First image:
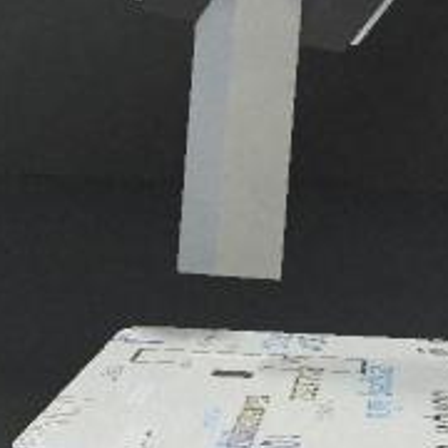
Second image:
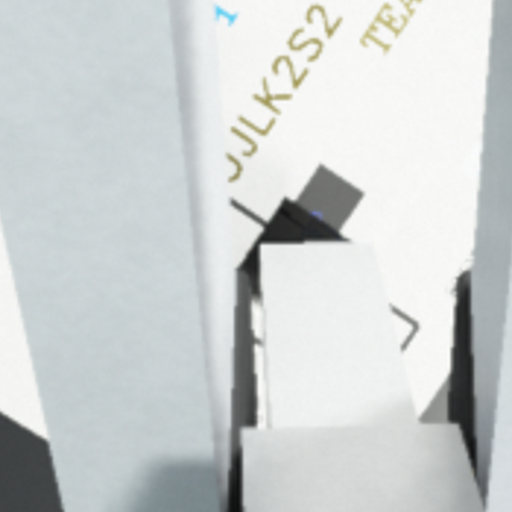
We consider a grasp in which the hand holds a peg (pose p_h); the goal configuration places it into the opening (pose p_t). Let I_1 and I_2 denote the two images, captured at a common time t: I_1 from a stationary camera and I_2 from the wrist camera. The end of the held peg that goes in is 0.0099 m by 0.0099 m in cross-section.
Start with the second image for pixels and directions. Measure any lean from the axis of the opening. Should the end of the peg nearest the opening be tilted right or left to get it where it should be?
left
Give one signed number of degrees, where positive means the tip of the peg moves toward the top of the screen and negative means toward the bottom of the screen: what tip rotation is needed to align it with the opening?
-5.2
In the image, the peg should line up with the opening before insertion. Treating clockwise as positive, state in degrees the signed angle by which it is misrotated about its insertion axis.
-35.6°
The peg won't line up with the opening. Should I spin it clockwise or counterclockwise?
Spin it 35.6° clockwise.
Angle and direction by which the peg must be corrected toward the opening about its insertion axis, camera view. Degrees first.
35.6° clockwise
